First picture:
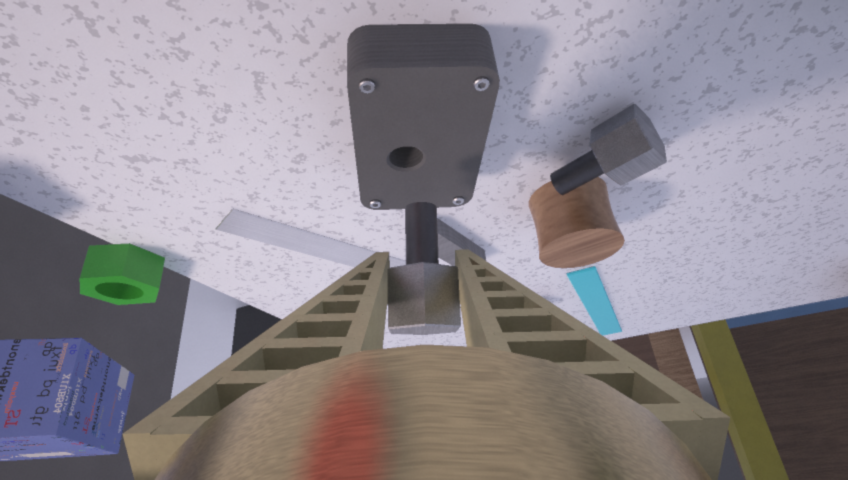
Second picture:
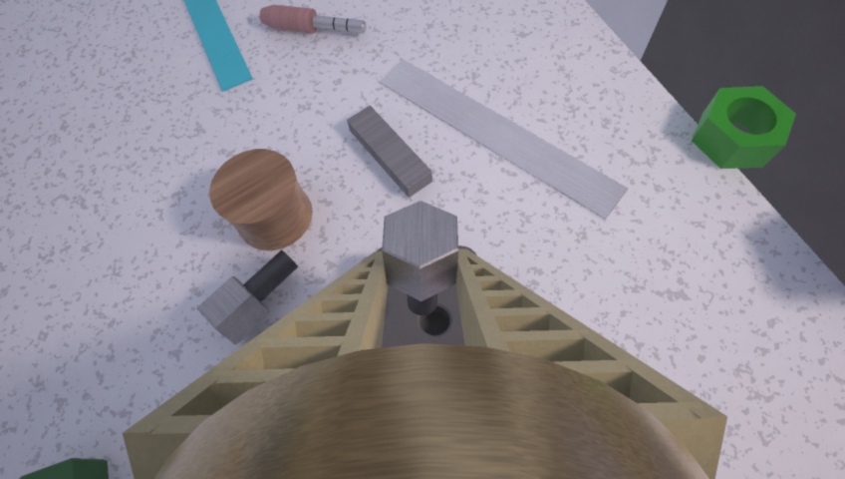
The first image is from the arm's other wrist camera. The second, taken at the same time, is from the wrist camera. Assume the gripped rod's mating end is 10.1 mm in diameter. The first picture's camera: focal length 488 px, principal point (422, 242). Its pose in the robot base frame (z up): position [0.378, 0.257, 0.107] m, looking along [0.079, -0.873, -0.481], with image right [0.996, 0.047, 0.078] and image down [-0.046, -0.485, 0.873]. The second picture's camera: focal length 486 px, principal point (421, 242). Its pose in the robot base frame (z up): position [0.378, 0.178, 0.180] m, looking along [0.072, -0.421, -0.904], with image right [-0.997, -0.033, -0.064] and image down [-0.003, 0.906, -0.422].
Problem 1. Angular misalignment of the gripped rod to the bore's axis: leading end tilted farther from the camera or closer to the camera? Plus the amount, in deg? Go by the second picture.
11° closer
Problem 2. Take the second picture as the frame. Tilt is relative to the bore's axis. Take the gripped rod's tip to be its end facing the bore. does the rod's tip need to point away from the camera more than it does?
yes
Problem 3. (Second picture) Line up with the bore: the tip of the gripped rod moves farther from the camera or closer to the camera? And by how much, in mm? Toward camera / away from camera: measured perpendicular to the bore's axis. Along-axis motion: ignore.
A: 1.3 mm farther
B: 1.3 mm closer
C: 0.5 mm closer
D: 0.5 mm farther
B
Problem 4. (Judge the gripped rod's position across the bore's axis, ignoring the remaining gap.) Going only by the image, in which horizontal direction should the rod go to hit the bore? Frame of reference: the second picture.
Rightward
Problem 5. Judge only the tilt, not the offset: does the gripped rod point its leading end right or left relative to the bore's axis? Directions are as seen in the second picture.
Left
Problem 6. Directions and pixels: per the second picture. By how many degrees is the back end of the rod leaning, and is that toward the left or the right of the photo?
5°, toward the right.
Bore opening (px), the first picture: (406, 159)
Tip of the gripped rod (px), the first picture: (420, 207)
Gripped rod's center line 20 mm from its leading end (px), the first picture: (422, 269)
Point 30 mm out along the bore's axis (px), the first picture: (412, 237)
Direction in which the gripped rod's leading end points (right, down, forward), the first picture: [-0.03, -0.96, 0.29]
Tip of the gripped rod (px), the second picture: (422, 302)
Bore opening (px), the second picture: (434, 319)
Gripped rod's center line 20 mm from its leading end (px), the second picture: (421, 269)
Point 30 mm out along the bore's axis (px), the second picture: (430, 293)
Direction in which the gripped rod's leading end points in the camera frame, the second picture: [0.01, 0.60, 0.80]
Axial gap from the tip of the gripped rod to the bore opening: 19.1 mm
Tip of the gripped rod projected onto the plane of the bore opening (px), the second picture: (425, 318)
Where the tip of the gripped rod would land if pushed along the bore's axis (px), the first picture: (416, 160)
